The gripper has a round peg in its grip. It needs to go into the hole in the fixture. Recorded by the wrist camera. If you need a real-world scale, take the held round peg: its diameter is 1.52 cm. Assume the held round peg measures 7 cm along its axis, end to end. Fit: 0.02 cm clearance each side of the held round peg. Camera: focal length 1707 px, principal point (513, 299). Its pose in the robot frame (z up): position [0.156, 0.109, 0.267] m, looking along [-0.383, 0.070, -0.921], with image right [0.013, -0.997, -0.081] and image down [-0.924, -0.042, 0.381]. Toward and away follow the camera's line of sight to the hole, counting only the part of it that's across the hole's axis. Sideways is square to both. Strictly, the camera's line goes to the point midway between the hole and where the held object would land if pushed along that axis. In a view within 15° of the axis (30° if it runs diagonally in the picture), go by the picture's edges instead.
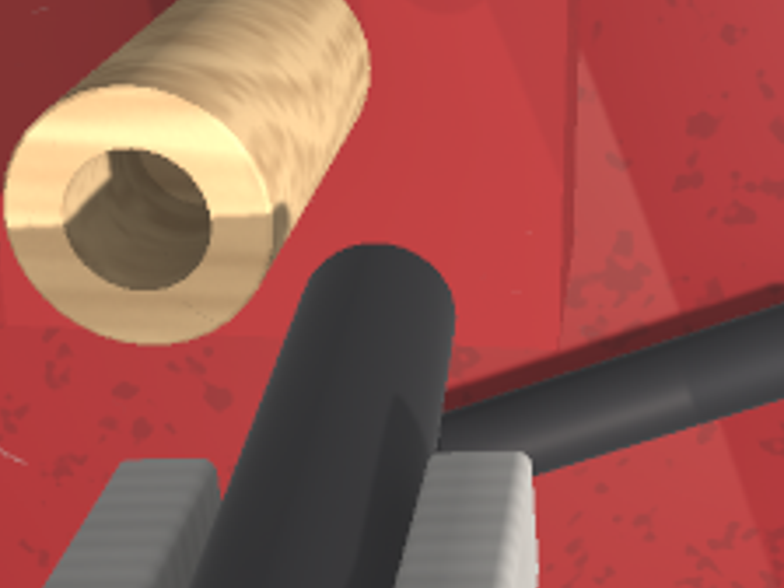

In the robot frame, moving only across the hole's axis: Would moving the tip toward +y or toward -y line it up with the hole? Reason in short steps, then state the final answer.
Move to the right ≈ -25.1 mm, along [-0.52, -0.86, 0.00]
Move away from the viewer ≈ 9.4 mm, along [-0.86, 0.52, 0.00]
y: -25.1 × -0.86 + 9.4 × 0.52 = 26.5 mm
Final answer: +y

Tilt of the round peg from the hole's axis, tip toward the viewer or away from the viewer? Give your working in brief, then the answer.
Tip at (380, 308)
30 mm back along its center line: (342, 447)
If it were straight, that would be at (323, 449)
The difference has a component of 10.9 px toward the viewer
At about 10.82 px/mm, that's 10.9 / 10.82 = 1.0 mm
Its back end leans asin(1.0 / 30) = 2° that way, so its tip points away from the viewer
Final answer: Away

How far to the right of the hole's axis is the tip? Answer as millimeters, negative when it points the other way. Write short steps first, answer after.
Tip at (380, 308), hole at (136, 220)
Gap along the axis ≈ 8.5 mm
Pushed straight in, it lands at (392, 276)
Its miss has a component of 247.9 px to the right
Scale that way ≈ 9.86 px/mm
Offset = 247.9 / 9.86 = 25.1 mm
Final answer: 25.1

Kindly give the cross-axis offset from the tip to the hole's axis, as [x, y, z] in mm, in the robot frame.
[4.9, 26.4, 0.0]

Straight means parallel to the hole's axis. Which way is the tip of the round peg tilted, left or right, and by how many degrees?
Left, 2 degrees

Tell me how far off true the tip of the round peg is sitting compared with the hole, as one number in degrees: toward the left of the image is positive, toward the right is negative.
2°

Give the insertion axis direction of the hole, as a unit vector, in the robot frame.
[0.00, 0.00, -1.00]

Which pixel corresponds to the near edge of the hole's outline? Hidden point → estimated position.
(170, 160)

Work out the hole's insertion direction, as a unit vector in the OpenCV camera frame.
[0.08, -0.38, 0.92]

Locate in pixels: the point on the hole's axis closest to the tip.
(111, 250)
